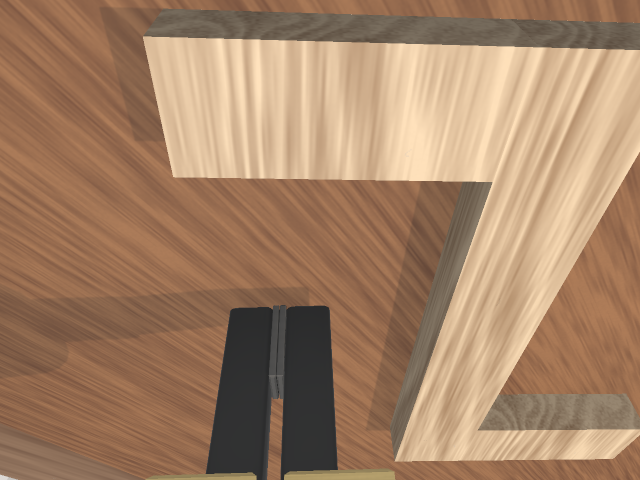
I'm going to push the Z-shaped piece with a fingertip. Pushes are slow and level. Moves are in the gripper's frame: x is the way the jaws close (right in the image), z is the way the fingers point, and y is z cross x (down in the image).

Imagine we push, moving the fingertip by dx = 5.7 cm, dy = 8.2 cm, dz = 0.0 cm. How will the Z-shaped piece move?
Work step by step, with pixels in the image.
The push goes from (281, 316) to (436, 441).
In the image, it goes mostly right.
The center of mass is at (475, 321).
The push's line passes below the center of mass.
Pushing right, below the center of mass, turns it counterclockwise.
Answer: It slides, and turns counterclockwise by about 15° (seen from above).
